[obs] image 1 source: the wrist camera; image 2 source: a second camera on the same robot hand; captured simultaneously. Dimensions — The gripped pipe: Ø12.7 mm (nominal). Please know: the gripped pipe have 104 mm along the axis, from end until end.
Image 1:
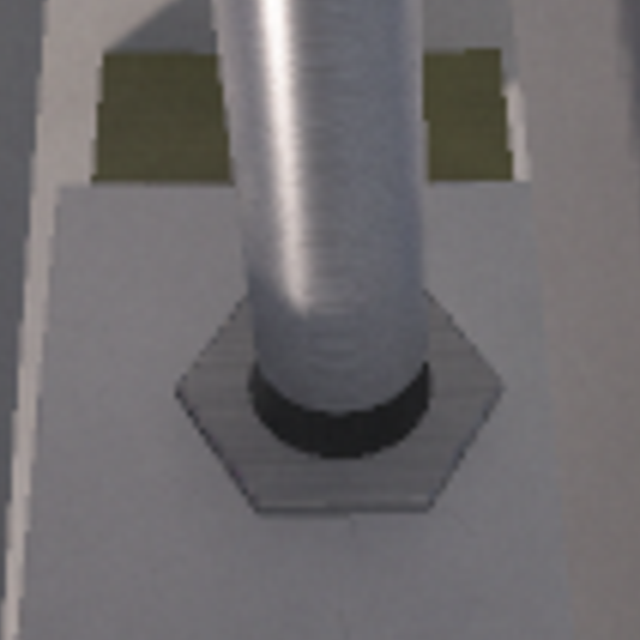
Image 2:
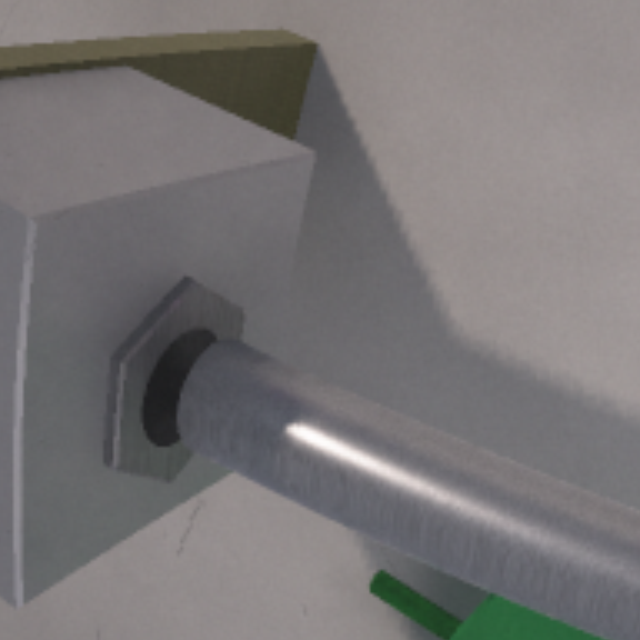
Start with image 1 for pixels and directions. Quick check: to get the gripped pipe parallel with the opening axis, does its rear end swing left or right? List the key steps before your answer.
Leading end at [341, 341]
30 mm back along its center line: [323, 85]
If it were straight, that would be at [346, 84]
The difference has a component of 23.7 px left
At about 15.79 px/mm, that's 23.7 / 15.79 = 1.5 mm
Its rear end leans asin(1.5 / 30) = 3° that way, so its leading end points right
Final answer: right
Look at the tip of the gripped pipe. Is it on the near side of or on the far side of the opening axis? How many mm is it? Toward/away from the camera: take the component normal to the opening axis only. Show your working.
Image 1: leading end at [341, 341], opening at [340, 384]
Image 2: leading end at [214, 395], opening at [182, 387]
Let g be the gap along the axis, d the offset away from image 1's camera, and s the offset to the right in image 1
s ≈ 0.0 mm
In image 1 it looks 3.2 mm out along the axis: 0.54 g + 0.84 d = 3.2
In image 2 it looks 3.5 mm out along the axis: 0.85 g + 0.45 d + 0.28 s = 3.5
Solving: g = 3.2 mm, d = 1.8 mm
Final answer: 1.8 mm to the far side
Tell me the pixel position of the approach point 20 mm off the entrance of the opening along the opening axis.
[343, 228]
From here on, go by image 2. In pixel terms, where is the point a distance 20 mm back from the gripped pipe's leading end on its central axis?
[364, 466]
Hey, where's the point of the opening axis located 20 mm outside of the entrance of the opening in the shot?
[328, 467]
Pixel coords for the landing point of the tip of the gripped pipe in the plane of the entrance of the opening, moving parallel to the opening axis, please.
[192, 383]
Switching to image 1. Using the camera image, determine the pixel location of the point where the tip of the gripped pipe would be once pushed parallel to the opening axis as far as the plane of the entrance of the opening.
[340, 364]
